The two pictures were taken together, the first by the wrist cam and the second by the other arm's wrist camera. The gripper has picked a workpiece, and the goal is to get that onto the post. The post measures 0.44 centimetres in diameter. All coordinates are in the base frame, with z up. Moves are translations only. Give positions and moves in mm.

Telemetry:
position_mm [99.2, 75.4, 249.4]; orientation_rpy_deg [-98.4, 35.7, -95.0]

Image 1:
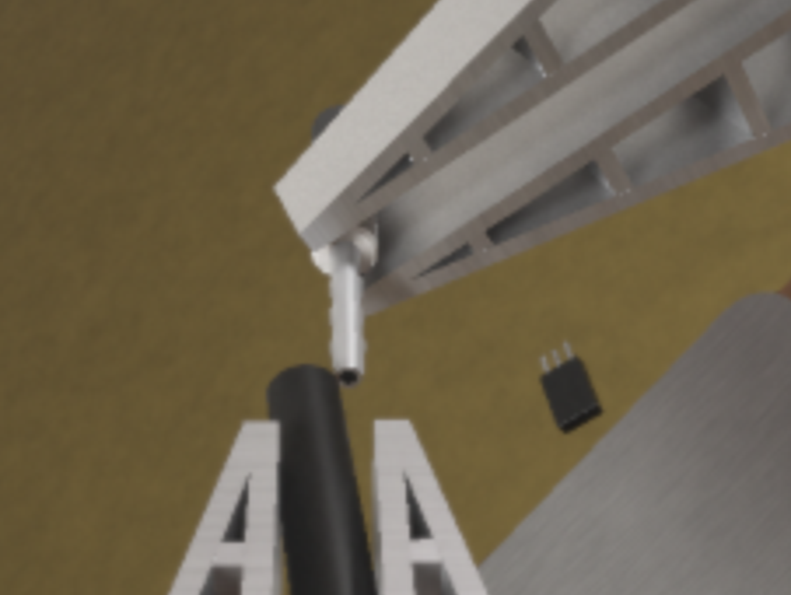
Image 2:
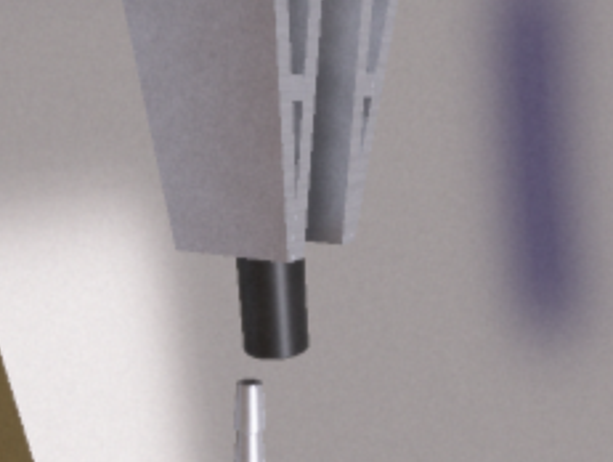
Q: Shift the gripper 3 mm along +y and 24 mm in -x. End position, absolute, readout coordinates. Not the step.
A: [75.2, 78.4, 249.4]
